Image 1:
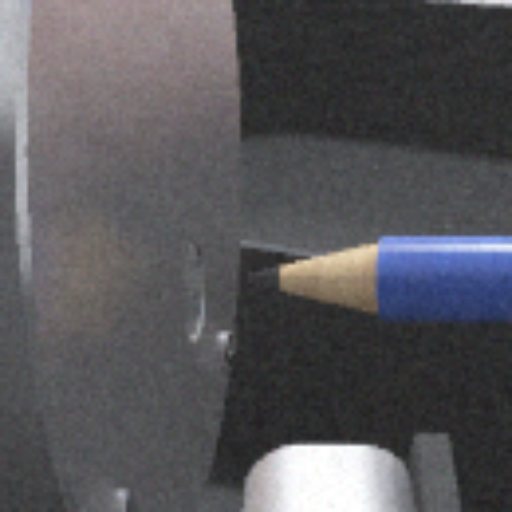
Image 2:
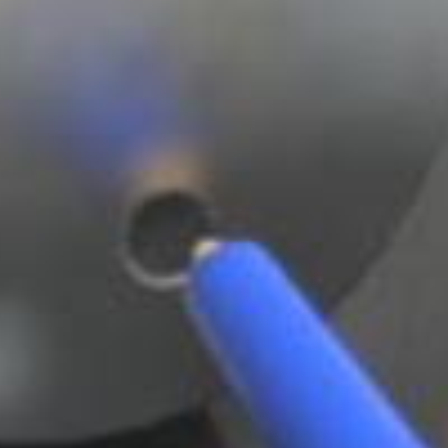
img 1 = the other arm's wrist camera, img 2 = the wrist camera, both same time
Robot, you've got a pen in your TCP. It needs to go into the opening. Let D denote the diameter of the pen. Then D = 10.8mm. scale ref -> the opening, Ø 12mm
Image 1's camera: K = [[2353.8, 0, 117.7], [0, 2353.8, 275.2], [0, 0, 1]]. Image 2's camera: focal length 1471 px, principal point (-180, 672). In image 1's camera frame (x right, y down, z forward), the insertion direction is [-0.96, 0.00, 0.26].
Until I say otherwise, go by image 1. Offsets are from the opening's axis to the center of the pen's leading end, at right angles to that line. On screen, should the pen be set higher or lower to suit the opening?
lower

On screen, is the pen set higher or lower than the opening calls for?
higher

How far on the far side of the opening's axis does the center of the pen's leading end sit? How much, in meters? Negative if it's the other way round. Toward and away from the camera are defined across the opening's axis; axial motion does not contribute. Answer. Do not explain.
0.0023

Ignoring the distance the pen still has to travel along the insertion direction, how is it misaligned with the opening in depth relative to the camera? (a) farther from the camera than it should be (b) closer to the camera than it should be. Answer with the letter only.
a

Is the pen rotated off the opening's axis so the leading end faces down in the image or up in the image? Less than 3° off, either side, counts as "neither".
neither
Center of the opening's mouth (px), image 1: (194, 290)
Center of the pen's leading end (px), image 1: (249, 278)
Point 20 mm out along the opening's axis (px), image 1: (347, 290)
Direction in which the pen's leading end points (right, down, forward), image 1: [-0.96, 0.00, 0.27]
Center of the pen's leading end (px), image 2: (200, 244)
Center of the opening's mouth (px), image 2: (169, 237)
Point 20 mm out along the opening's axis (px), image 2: (199, 283)
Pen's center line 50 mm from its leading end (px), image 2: (299, 386)
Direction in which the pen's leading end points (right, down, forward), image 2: [0.02, -0.53, 0.85]
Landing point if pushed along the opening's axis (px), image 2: (190, 229)
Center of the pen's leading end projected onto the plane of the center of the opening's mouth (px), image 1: (198, 278)
